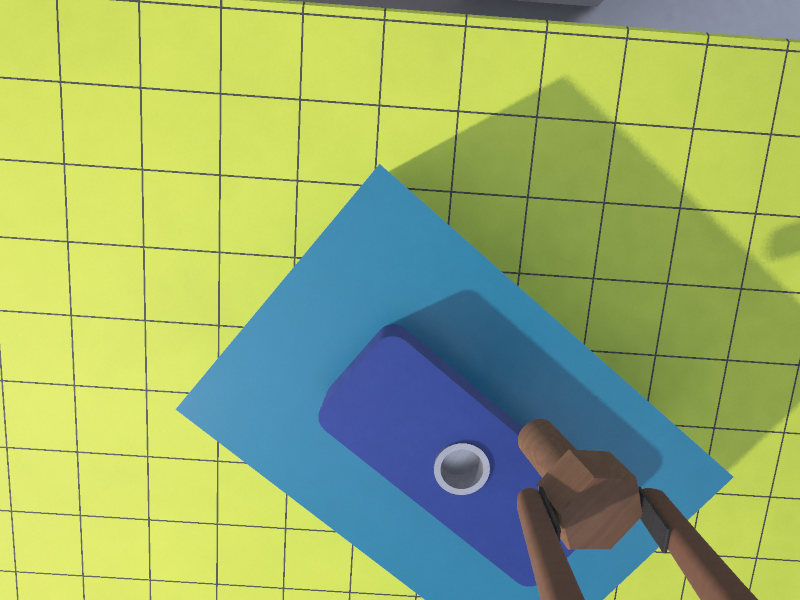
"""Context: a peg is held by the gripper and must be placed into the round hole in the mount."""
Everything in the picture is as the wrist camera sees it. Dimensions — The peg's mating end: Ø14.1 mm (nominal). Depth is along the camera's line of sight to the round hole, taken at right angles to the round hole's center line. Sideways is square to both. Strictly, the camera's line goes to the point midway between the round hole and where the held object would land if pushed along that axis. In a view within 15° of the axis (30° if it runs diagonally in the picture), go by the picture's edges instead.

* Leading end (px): [536, 437]
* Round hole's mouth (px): [461, 469]
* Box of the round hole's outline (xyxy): [440, 449, 483, 489]
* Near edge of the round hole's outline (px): [454, 451]
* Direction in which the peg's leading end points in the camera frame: [-0.21, -0.28, 0.94]
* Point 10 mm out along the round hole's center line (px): [465, 484]
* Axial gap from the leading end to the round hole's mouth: 9.2 mm
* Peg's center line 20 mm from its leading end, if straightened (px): [554, 467]
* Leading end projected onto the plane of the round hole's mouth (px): [529, 425]
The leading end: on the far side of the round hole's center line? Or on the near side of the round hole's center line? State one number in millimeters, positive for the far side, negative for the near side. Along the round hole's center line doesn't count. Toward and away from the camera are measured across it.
-6.9
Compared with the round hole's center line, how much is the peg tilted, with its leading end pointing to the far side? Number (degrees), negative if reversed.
-11
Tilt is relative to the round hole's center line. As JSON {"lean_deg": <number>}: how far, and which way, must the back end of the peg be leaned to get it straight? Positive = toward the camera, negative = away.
{"lean_deg": 11}
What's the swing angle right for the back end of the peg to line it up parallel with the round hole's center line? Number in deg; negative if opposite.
-9
